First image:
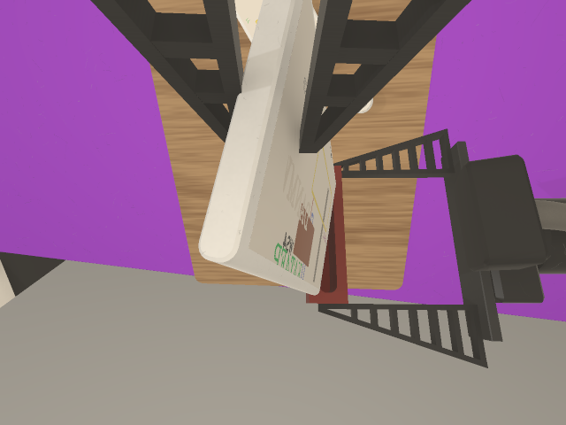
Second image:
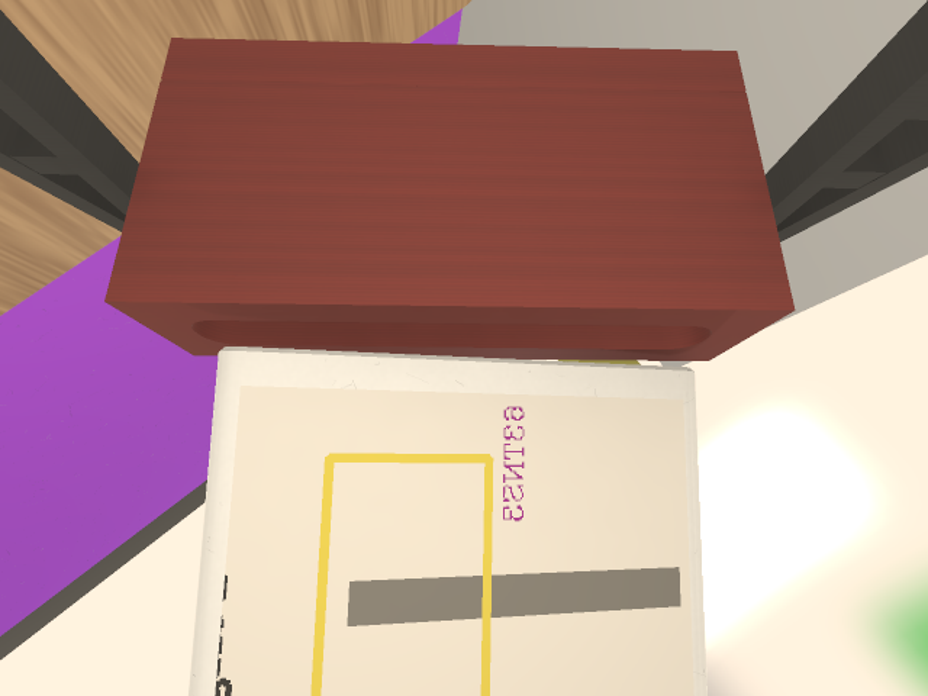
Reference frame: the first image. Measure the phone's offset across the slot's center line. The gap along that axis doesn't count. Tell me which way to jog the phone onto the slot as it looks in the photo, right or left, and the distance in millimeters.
Right, 2.8 millimeters
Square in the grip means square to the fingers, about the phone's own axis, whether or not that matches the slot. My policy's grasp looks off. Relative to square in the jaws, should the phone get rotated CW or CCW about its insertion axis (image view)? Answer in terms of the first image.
CCW
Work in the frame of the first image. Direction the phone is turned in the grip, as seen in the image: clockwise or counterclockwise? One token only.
clockwise
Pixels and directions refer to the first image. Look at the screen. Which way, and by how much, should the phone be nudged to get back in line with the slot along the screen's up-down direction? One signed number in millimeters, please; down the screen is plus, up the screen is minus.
-3.3 mm
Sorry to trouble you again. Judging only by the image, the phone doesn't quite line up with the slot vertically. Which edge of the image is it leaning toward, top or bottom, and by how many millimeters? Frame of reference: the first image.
Bottom, 3.3 mm
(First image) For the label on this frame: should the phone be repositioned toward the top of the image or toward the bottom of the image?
Top
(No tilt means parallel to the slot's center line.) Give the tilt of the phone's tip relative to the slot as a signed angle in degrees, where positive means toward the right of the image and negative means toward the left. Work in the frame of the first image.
+10.8°
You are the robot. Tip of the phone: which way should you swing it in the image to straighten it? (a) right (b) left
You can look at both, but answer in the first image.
b
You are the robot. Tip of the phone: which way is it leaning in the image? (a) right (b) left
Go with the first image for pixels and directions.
a
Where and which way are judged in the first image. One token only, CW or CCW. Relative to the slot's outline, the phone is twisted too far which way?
CW
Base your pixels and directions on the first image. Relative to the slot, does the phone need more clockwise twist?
No.
